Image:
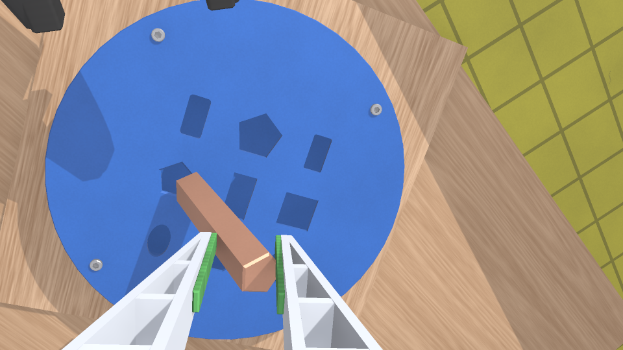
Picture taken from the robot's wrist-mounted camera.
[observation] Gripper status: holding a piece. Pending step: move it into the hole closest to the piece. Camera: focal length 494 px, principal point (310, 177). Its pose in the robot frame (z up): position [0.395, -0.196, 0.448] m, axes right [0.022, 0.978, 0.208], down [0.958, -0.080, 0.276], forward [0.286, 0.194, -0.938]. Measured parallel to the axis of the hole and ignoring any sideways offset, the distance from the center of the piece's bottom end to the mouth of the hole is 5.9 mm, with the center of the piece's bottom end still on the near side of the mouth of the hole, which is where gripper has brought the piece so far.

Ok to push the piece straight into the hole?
No. Tilt the piece's tail end 19° left and 5° toward the camera, pivoting on its tip. Move the piece 5.9 mm left and 0.8 mm toward the camera. Then guide it straight in.
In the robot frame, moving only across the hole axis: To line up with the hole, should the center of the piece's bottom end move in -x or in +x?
-x
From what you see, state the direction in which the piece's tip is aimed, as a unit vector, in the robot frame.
[-0.14, -0.31, -0.94]
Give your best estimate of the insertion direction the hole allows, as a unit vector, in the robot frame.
[0.00, 0.00, -1.00]
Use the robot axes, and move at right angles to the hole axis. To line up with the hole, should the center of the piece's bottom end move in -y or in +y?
-y
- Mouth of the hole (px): (176, 180)
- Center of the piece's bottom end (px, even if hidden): (190, 187)
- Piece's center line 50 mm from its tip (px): (238, 246)
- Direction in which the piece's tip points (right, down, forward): [-0.50, -0.37, 0.78]
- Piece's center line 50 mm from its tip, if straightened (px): (187, 235)
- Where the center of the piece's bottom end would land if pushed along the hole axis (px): (191, 183)
